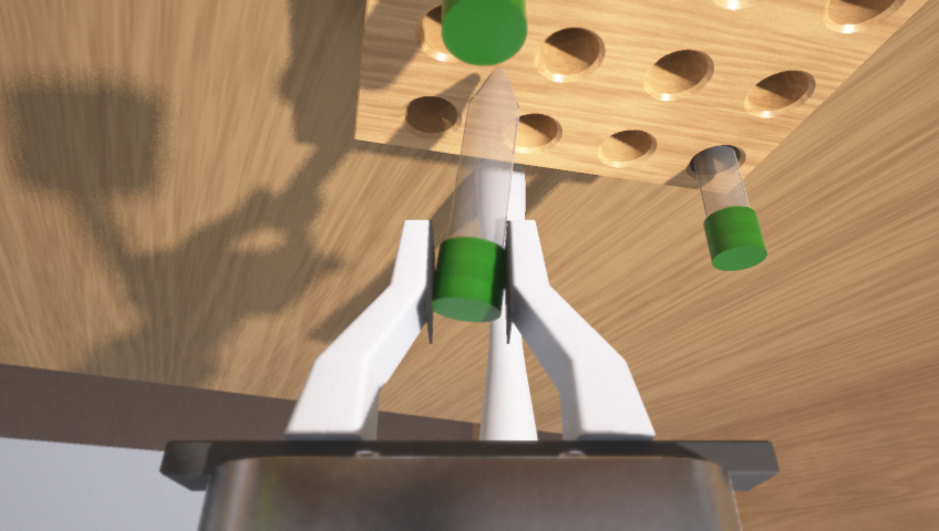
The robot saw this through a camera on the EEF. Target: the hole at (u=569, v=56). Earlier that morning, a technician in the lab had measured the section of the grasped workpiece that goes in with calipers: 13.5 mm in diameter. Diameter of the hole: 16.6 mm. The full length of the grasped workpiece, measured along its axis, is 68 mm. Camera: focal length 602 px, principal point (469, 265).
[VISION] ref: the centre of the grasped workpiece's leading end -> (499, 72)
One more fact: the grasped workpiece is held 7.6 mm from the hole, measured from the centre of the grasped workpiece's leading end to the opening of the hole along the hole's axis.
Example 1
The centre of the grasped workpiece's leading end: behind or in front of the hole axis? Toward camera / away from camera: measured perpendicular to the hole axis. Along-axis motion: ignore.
in front
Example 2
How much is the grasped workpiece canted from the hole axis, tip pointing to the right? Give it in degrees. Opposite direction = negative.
8
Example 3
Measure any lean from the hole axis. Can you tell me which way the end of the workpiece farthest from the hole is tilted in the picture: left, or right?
Left
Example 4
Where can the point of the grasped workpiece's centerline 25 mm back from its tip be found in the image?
(487, 150)
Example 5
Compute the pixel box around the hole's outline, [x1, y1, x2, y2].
[539, 31, 600, 78]
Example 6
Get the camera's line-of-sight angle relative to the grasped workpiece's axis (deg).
49
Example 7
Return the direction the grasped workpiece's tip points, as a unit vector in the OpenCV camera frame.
[0.13, -0.91, 0.38]
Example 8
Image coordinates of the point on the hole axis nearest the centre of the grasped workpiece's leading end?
(571, 76)
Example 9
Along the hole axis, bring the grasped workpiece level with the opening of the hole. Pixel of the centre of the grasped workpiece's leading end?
(498, 51)
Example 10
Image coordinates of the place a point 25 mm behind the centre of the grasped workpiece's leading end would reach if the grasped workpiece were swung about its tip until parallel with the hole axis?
(501, 145)
